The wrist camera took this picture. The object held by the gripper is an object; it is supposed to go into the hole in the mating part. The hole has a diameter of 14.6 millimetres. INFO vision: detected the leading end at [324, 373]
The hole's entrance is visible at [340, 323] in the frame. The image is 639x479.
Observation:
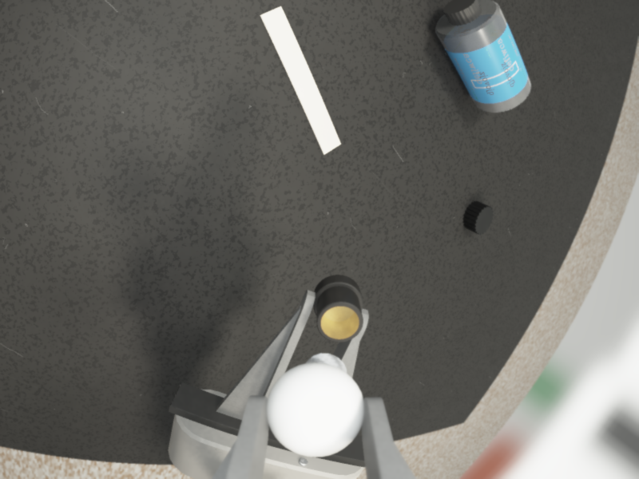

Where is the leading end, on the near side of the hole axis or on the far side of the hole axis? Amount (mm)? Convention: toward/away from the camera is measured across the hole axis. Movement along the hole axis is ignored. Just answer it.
1 mm to the far side

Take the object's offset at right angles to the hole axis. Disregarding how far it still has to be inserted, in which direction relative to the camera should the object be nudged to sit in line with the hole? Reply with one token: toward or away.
toward

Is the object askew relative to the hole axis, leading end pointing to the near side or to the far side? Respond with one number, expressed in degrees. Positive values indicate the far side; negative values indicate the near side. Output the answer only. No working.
19.8

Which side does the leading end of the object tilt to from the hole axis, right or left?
right
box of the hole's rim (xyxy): [321, 306, 359, 339]
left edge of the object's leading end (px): [303, 373]
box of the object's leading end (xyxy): [303, 353, 346, 392]
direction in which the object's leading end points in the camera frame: [0.09, 0.06, 0.99]
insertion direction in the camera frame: [0.00, -0.28, 0.96]
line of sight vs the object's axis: 18.8°
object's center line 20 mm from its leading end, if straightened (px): [325, 417]
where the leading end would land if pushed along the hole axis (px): [323, 326]
